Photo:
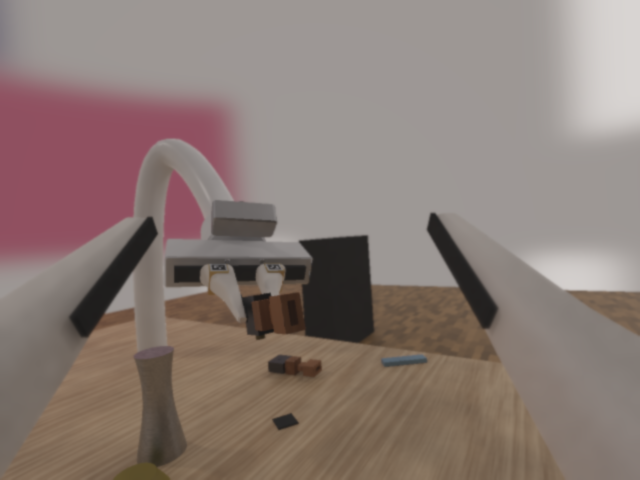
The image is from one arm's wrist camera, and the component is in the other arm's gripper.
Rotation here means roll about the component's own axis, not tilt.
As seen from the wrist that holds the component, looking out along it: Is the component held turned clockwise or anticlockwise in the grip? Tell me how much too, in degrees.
Clockwise, 7.2 degrees
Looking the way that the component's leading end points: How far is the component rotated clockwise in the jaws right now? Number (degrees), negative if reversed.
7.2
